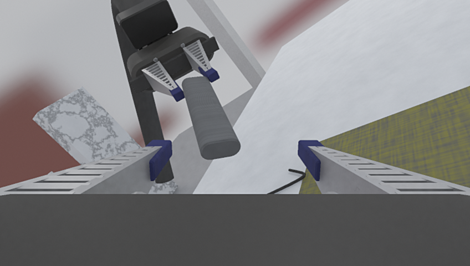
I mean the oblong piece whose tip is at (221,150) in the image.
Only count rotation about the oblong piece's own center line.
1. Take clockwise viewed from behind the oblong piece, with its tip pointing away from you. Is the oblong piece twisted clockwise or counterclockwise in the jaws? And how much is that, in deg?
Counterclockwise, 20°

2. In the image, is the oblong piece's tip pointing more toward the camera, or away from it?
Toward
